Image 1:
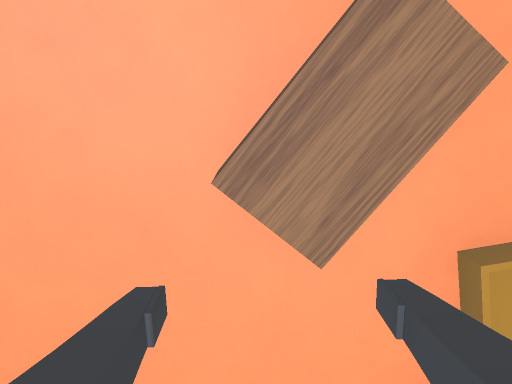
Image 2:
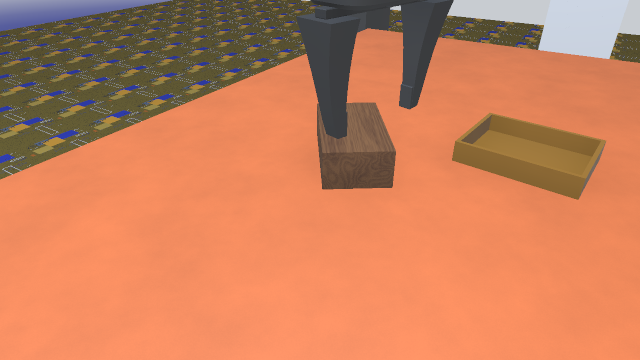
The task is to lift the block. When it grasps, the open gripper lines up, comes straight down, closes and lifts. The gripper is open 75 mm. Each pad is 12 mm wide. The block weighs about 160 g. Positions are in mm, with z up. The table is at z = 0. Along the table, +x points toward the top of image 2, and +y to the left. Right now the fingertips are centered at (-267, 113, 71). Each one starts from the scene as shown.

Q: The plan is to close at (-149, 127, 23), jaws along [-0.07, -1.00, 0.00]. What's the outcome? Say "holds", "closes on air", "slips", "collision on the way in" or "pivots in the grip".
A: holds

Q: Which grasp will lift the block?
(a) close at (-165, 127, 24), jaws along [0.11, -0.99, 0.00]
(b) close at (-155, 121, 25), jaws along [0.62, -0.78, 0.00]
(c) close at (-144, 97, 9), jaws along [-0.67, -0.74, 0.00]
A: (a)

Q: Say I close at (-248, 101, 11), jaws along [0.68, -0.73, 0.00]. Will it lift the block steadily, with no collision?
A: No

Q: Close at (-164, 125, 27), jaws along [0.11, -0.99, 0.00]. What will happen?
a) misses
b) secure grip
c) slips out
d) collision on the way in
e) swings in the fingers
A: b

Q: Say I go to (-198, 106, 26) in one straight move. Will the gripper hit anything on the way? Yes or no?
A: Yes

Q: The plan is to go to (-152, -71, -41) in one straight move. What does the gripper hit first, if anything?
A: The tray

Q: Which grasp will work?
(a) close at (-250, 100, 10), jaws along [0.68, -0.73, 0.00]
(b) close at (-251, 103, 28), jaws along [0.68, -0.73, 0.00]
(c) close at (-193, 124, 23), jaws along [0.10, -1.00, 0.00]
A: (c)

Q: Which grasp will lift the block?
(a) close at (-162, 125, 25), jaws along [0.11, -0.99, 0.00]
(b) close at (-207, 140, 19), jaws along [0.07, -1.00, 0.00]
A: (a)
